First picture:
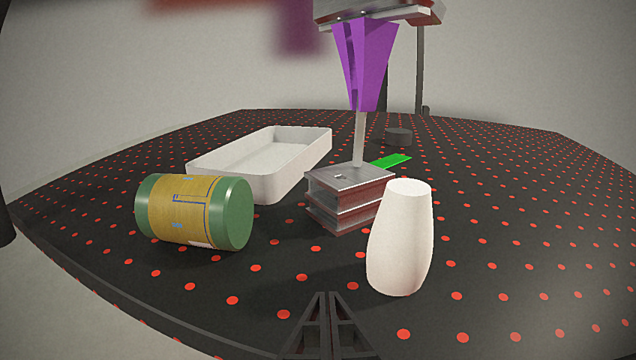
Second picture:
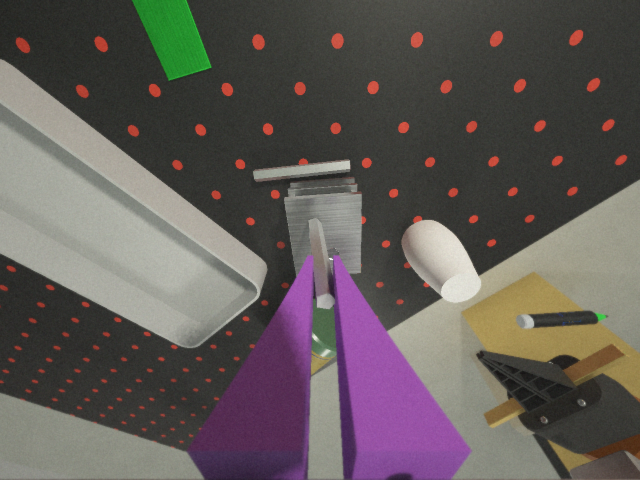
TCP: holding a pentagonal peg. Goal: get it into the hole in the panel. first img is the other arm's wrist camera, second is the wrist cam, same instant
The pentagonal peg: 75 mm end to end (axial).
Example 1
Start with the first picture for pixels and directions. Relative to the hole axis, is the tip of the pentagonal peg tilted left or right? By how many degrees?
left, 3°
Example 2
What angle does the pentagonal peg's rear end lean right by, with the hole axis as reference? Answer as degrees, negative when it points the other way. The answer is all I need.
3
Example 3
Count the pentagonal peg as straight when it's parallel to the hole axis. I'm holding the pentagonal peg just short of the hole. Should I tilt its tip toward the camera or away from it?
Toward the camera.
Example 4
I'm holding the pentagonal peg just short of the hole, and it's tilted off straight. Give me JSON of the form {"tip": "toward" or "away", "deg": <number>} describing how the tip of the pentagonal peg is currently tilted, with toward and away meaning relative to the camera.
{"tip": "away", "deg": 4}
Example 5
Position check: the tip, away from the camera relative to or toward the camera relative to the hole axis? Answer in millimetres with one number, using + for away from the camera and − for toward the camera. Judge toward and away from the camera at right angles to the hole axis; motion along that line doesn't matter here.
26.2
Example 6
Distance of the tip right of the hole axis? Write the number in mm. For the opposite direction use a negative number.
13.9
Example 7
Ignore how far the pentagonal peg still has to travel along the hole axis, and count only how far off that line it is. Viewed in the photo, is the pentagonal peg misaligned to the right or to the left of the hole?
Right
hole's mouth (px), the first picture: [341, 176]
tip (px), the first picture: [357, 165]
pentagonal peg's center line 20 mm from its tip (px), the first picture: [358, 145]
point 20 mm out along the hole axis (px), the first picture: [341, 154]
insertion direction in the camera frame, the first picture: [0.01, 0.93, 0.37]
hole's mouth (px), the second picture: [332, 254]
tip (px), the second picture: [314, 223]
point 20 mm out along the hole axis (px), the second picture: [333, 270]
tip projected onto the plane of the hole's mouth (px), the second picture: [314, 222]
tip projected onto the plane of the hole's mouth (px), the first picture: [356, 167]
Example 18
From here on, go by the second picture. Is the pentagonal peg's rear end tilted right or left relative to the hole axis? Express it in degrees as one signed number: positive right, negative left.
5
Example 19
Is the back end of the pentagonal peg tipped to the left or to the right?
right
